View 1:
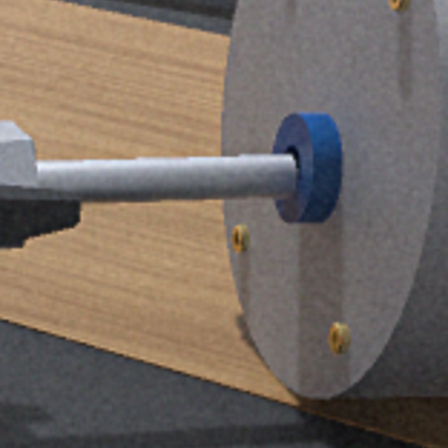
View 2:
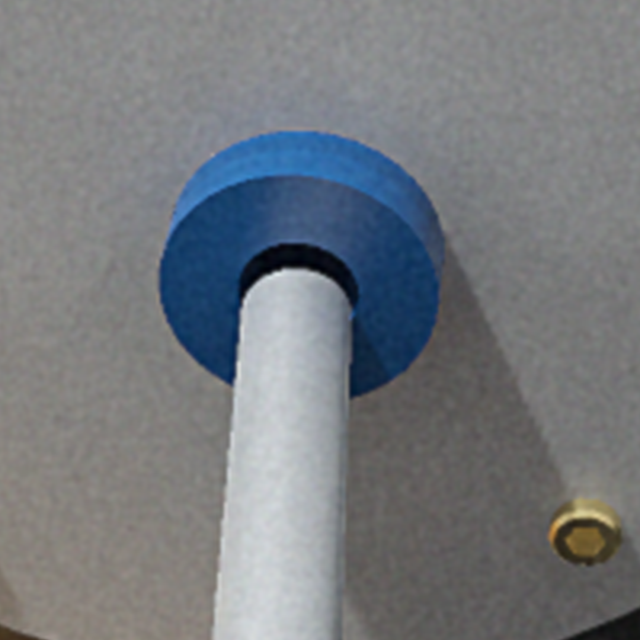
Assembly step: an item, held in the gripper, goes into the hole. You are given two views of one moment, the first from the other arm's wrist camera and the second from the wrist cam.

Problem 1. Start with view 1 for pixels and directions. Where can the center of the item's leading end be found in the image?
(287, 176)
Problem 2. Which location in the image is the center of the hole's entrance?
(291, 168)
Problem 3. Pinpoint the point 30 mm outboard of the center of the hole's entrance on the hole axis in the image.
(105, 167)
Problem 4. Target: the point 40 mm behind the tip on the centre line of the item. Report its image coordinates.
(44, 183)
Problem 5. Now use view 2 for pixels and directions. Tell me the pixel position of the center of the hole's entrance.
(298, 292)
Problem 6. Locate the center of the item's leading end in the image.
(296, 313)
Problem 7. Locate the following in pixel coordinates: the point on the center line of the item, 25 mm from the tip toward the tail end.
(278, 608)
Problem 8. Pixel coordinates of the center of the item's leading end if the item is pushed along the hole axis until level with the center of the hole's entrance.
(297, 309)
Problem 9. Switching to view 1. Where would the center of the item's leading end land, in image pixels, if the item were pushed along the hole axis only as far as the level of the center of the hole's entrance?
(290, 176)
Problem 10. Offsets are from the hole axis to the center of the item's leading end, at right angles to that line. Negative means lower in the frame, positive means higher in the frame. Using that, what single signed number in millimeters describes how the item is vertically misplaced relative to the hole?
-1 mm
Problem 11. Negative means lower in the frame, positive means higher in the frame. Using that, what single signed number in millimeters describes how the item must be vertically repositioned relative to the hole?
+1 mm
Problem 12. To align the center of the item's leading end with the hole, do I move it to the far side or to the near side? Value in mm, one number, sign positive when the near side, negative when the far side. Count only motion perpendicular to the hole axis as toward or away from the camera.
0
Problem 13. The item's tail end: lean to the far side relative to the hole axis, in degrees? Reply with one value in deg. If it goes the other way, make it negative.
-4
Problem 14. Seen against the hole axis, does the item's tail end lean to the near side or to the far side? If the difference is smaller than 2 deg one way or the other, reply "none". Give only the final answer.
Near side
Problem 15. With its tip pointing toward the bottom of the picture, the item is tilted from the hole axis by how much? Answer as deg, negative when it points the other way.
-2
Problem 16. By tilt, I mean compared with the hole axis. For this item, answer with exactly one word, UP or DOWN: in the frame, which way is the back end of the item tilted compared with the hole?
DOWN
